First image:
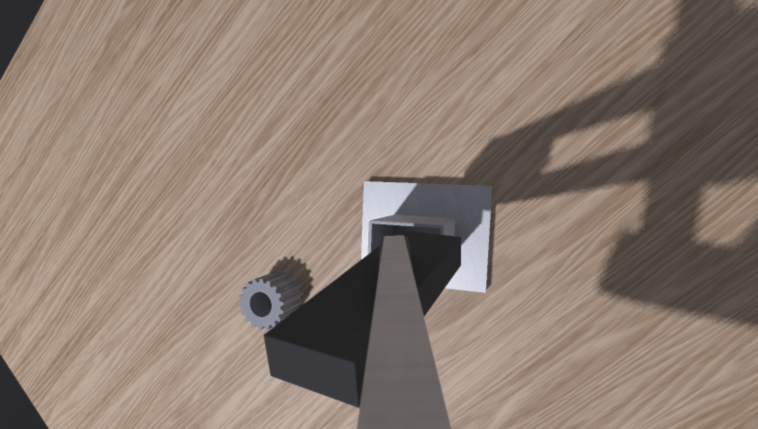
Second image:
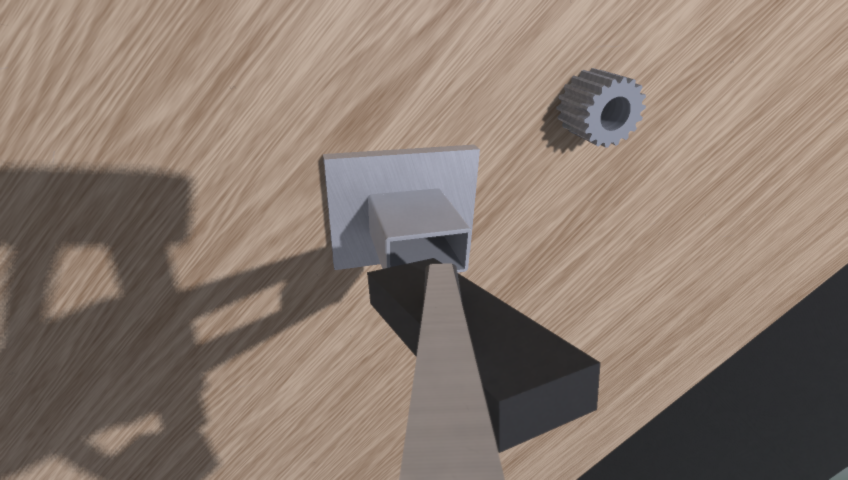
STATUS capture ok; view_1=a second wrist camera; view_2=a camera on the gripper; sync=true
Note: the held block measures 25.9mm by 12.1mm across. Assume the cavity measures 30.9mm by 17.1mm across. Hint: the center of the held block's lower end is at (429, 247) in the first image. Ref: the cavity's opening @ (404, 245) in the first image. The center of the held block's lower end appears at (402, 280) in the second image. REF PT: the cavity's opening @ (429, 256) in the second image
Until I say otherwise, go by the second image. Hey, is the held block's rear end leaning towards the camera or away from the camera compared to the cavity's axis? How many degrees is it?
Towards, 10°
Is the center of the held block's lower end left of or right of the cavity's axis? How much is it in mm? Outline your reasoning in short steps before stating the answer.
Leading end at (402, 280), cavity at (429, 256)
Gap along the axis ≈ 10.9 mm
Pushed straight in, it lands at (396, 264)
Its miss has a component of 33.5 px left
Scale that way ≈ 2.59 px/mm
Offset = 33.5 / 2.59 = 12.9 mm
=> Left, 12.9 mm
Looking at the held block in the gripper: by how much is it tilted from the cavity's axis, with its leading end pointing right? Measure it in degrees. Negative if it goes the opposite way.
-14
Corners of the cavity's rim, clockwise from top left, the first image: (371, 223), (440, 228), (438, 267), (370, 260)
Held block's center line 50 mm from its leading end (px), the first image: (370, 307)
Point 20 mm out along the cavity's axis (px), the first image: (391, 252)
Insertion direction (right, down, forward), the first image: [0.30, -0.07, 0.95]
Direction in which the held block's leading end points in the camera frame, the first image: [0.46, -0.29, 0.84]
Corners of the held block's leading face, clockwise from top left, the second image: (366, 272), (433, 257), (435, 287), (370, 303)
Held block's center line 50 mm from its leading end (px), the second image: (475, 341)
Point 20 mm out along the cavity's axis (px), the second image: (445, 285)
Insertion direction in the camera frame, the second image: [-0.27, -0.50, 0.82]
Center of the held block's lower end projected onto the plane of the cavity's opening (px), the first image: (434, 243)
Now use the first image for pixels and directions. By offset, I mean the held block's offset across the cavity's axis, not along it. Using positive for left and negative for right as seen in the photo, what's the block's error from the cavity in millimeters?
-13.3 mm
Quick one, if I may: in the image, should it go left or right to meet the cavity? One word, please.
left
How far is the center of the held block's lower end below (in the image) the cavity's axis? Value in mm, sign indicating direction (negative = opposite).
-1.2
